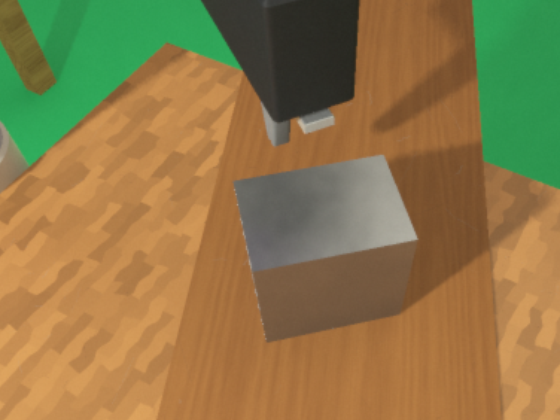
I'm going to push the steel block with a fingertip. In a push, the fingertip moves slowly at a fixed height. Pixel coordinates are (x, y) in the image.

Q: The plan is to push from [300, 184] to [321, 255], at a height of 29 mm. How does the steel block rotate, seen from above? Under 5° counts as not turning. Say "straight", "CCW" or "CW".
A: straight

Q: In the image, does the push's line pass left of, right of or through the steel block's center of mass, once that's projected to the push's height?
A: Through it

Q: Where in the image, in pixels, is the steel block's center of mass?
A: [322, 252]
